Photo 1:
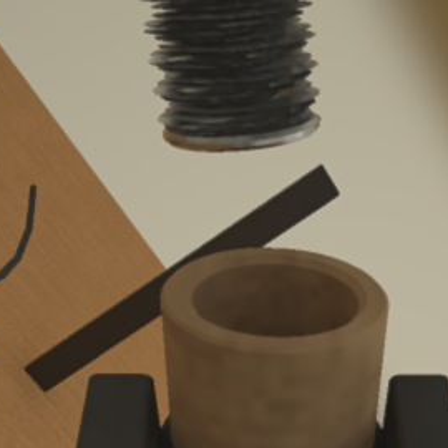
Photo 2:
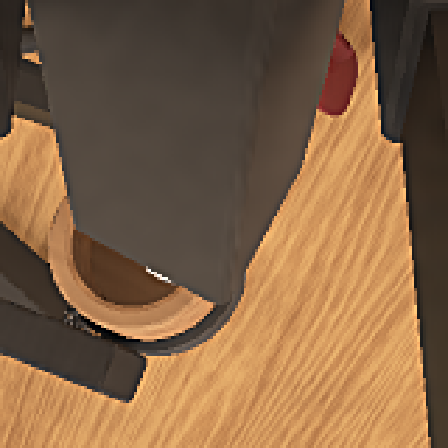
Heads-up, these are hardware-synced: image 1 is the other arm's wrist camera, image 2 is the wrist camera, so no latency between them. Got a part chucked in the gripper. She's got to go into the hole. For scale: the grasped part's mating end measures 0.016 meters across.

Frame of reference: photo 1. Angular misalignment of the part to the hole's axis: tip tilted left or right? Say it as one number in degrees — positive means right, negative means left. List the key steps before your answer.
Tip at x=242, y=134
10 mm back along its center line: x=228, y=17
If it were straight, that would be at x=241, y=18
The difference has a component of 13.4 px left
At about 11.11 px/mm, that's 13.4 / 11.11 = 1.2 mm
Its back end leans asin(1.2 / 10) = 7° that way, so its tip points right
=> 7
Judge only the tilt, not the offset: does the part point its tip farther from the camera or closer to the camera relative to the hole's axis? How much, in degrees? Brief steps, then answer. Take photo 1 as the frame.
If it were straight, the part would be seen about 74° from end-on
It's seen about 79° from end-on
Its back end leans 79 - 74 = 5° farther from the camera, so its tip points closer to the camera
=> 5° closer
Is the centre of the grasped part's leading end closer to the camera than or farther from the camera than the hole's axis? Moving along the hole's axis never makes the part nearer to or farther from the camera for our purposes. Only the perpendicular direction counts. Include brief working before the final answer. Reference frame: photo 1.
Tip at x=242, y=134, hole at x=276, y=292
Gap along the axis ≈ 12.8 mm
Pushed straight in, it lands at x=243, y=258
Its miss has a component of 33.2 px farther from the camera
Scale that way ≈ 4.14 px/mm
Offset = 33.2 / 4.14 = 8.0 mm
=> Farther
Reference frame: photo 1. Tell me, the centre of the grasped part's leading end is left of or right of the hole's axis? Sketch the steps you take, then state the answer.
Tip at x=242, y=134, hole at x=276, y=292
Gap along the axis ≈ 12.8 mm
Pushed straight in, it lands at x=243, y=258
Its miss has a component of 33.1 px left
Scale that way ≈ 9.62 px/mm
Offset = 33.1 / 9.62 = 3.4 mm
=> Left
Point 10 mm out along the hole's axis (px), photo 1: x=278, y=193
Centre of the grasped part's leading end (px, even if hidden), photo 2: x=188, y=223
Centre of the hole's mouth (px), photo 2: x=134, y=240
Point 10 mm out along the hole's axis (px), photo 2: x=122, y=229
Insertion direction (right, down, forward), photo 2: [0.01, 0.32, 0.95]
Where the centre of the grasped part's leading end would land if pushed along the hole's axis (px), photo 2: x=199, y=238
